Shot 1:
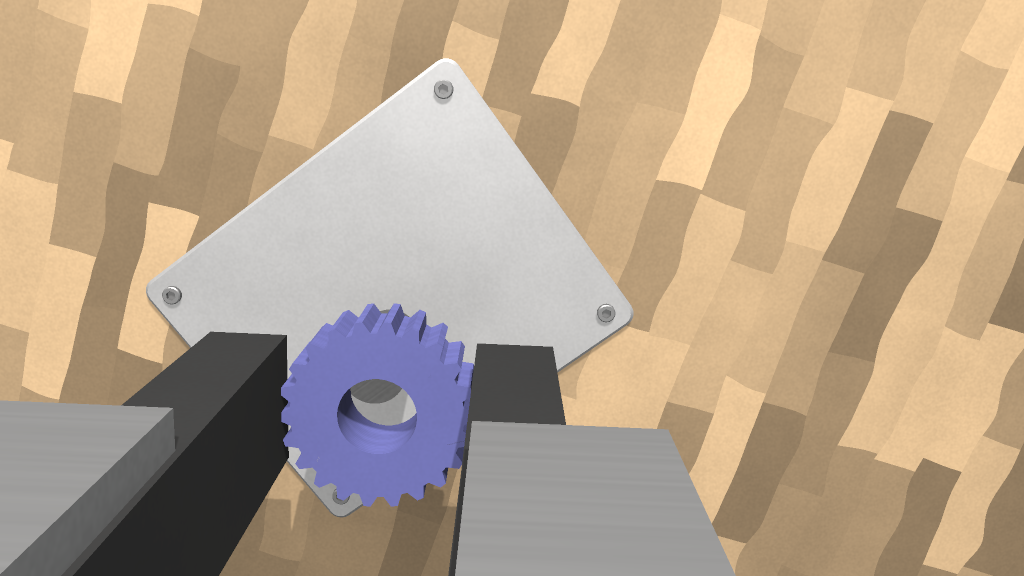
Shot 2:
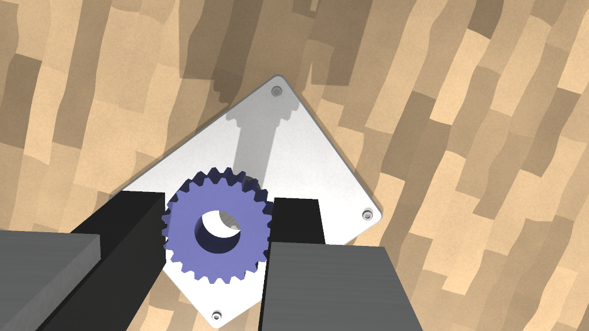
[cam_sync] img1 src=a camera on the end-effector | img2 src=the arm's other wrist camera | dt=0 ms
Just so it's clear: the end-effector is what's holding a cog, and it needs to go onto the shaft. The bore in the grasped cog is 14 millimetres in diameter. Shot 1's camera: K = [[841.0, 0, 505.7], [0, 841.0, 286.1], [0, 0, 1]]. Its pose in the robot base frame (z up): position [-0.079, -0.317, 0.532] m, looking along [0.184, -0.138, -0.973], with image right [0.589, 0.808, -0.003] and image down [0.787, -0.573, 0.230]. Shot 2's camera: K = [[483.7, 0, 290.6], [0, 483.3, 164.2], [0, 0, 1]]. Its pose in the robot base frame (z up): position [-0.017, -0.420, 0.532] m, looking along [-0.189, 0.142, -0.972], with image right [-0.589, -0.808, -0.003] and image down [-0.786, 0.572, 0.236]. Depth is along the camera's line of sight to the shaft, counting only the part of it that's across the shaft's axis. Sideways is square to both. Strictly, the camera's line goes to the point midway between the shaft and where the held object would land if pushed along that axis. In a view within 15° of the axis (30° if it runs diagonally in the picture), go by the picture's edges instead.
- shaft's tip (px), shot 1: x=373, y=373
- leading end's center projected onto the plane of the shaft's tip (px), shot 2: x=226, y=210
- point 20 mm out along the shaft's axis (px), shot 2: x=230, y=234
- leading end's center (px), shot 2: x=223, y=217
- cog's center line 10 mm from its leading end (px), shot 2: x=218, y=228
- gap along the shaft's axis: 8 mm
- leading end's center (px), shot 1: x=387, y=391
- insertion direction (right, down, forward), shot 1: [0.00, -0.23, 0.97]
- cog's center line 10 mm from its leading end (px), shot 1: x=379, y=410
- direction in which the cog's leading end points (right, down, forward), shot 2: [0.00, -0.24, 0.97]
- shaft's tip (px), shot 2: x=237, y=212

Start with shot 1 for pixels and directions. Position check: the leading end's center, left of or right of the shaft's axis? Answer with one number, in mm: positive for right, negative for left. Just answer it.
+4

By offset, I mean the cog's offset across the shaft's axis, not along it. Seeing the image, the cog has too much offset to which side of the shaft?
The right
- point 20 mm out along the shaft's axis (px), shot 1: x=355, y=410
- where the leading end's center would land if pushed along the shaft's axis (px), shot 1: x=392, y=377
